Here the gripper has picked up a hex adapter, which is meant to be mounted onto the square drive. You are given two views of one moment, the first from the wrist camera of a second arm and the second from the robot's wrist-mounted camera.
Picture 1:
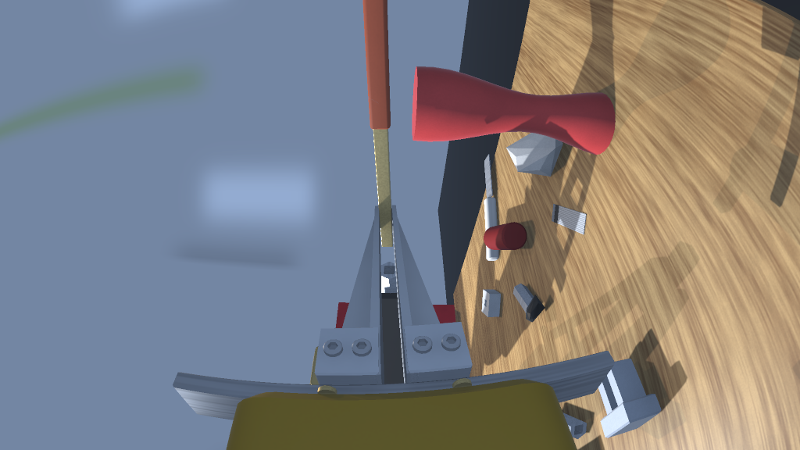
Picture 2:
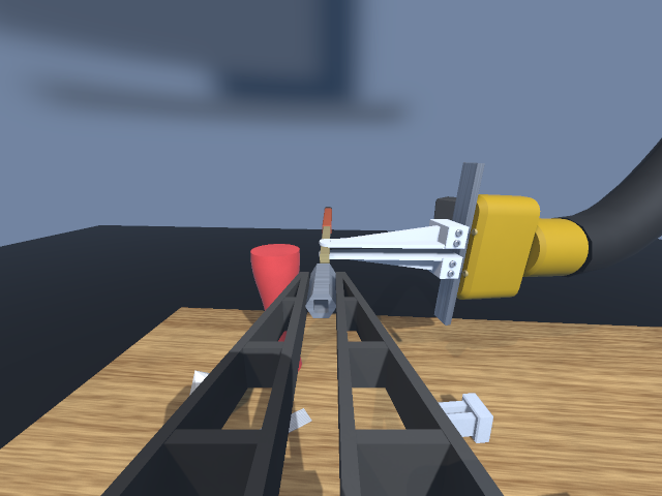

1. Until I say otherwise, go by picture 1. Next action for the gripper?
It's lined up and straight, so guide it straight on.
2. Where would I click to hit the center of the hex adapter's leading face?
[389, 269]
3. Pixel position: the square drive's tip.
[387, 242]
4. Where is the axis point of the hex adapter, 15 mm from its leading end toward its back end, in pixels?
[390, 283]
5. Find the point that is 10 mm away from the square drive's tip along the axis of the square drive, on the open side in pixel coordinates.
[388, 254]
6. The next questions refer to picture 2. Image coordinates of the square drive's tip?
[324, 258]
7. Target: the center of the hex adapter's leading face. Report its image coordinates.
[323, 273]
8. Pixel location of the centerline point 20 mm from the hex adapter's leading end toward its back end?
[322, 289]
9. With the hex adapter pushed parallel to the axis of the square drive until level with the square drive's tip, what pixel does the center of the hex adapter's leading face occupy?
[324, 258]
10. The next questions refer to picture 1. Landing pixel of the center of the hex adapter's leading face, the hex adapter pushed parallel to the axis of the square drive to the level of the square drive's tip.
[387, 242]
